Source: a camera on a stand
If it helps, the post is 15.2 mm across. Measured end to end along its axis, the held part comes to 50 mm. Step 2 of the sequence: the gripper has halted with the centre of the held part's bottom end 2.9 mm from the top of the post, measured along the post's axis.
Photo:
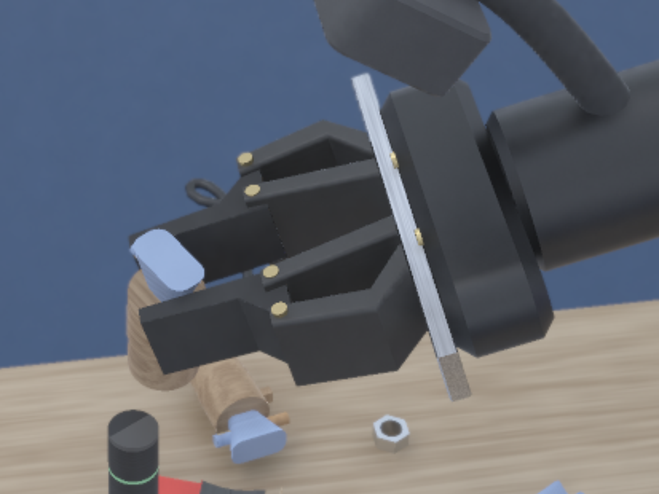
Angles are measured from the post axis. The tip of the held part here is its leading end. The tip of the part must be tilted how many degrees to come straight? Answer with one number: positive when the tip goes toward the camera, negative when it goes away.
+10°
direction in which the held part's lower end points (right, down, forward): [-0.03, 0.71, 0.71]
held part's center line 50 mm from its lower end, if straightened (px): [164, 238]
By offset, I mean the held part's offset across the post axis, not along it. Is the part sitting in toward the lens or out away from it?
out
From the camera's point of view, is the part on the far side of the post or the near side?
The far side
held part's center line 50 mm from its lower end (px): [168, 259]
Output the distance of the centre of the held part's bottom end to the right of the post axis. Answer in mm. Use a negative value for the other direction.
9
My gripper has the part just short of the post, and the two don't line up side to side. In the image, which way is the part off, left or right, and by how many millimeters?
Right, 9 mm
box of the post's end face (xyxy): [107, 409, 159, 448]
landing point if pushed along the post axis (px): [163, 367]
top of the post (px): [133, 428]
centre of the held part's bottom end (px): [163, 361]
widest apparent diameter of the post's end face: 51 px
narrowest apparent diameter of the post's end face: 38 px
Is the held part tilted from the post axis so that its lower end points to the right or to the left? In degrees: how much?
left, 1 degree
